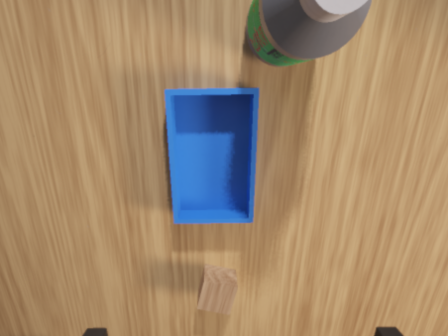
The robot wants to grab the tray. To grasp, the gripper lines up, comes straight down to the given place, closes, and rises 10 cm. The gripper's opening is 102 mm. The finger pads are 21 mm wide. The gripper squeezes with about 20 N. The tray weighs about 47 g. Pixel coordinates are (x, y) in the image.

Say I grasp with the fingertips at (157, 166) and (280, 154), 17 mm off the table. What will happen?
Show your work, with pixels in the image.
Way in: clear.
The fingers overlap it by 9 mm from their tips.
Width at the pads: 70 mm
Once gripped, the pads press on it head-on.
Weight: about 47 g
Center of mass: (212, 157), 1 mm horizontally from the middle of where it's gripped
The pads can hold that.
Answer: It's held firmly, and lifts cleanly.
